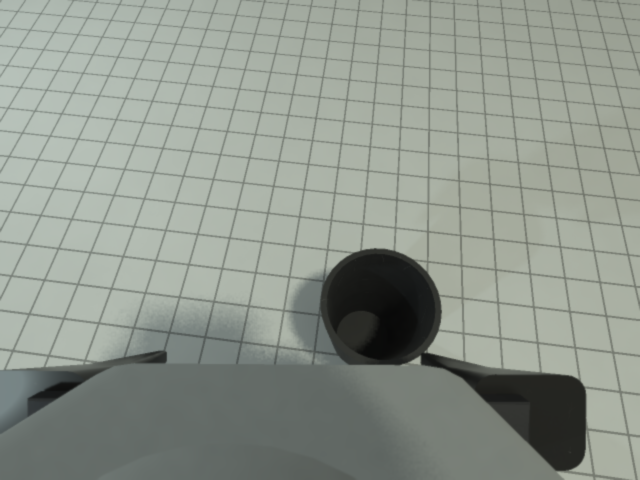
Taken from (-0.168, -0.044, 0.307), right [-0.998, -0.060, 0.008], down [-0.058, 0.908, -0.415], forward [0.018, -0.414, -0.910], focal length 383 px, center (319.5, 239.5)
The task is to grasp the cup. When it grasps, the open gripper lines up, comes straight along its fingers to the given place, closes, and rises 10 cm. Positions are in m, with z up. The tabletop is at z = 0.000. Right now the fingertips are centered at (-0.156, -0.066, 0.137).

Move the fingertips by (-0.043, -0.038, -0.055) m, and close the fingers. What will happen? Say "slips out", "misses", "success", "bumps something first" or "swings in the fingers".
success

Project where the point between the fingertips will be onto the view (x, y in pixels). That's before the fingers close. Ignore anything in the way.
(376, 307)

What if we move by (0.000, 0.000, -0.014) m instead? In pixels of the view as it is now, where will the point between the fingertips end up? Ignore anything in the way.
(295, 361)

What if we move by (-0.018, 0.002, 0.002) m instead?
(334, 364)

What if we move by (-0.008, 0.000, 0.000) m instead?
(312, 358)

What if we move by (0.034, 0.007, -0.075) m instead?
(242, 382)
